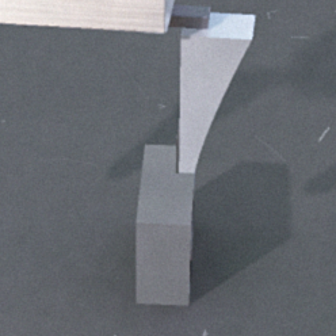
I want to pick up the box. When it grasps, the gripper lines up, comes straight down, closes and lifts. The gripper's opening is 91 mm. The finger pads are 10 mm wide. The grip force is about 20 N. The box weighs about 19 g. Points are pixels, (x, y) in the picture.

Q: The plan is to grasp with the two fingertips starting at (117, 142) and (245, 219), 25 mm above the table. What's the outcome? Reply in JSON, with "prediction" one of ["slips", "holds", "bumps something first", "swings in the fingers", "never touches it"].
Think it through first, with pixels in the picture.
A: Way in: clear.
The fingers overlap it by 22 mm from their tips.
They meet a corner or a slope.
That's too steep for friction to hold.
Answer: {"prediction": "slips"}
